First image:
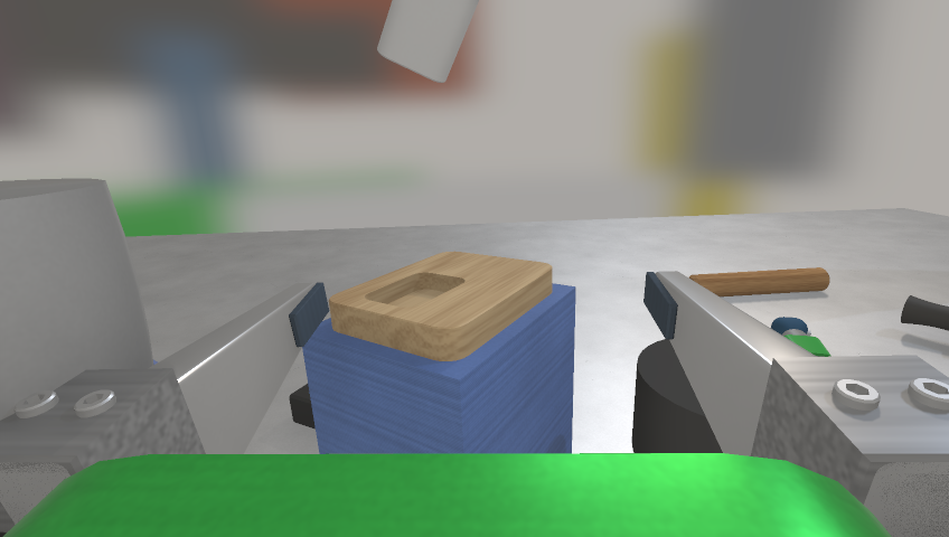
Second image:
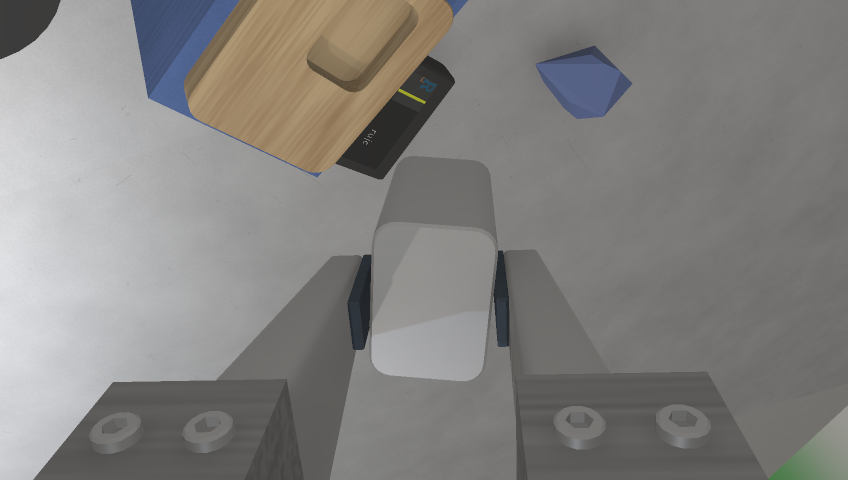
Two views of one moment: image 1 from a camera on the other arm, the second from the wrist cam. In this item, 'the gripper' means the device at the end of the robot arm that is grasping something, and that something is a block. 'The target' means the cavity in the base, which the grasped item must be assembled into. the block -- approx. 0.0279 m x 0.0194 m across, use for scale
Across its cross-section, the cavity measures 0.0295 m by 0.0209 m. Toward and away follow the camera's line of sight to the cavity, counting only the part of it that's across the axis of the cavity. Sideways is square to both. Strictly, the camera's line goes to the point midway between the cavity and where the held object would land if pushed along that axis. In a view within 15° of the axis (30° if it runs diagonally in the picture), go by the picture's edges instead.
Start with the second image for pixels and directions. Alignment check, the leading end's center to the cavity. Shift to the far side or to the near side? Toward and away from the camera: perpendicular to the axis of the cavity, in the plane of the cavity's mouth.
Near side
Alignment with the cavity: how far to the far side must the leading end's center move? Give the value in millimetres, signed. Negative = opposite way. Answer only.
-3
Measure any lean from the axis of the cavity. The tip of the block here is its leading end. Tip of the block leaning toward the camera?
No
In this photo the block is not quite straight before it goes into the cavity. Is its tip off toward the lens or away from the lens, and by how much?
Away from the lens, 31°
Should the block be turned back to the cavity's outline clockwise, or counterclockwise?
clockwise
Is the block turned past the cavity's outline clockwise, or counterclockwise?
counterclockwise
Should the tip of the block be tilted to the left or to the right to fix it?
The tip should be tilted to the left.
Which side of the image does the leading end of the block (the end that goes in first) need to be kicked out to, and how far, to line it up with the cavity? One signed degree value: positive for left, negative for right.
12°
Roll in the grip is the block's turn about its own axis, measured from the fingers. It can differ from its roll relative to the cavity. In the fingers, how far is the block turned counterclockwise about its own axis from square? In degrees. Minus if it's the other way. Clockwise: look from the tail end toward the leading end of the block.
-7
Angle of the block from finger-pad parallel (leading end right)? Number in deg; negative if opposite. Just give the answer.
0
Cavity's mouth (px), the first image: (416, 288)
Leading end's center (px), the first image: (414, 58)
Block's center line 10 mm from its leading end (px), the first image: (427, 22)
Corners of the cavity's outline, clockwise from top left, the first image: (357, 297), (420, 271), (470, 279), (411, 309)
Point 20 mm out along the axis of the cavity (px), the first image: (411, 224)
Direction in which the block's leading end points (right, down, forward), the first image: [-0.43, 0.73, 0.53]
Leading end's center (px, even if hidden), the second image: (439, 222)
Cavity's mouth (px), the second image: (363, 39)
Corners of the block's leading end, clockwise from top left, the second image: (397, 156), (489, 162), (477, 283), (392, 277)
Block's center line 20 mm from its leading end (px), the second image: (435, 263)
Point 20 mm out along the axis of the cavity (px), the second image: (387, 77)
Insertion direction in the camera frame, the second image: [-0.36, -0.67, 0.64]
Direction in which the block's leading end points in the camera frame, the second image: [0.06, -0.40, 0.92]
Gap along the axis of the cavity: 67 mm
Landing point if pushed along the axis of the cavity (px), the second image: (346, 61)
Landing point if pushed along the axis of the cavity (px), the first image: (430, 281)
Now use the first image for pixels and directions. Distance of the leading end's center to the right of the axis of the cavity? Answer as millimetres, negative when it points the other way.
5
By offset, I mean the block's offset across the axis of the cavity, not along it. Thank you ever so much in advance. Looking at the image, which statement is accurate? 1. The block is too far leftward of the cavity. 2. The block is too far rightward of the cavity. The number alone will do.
2
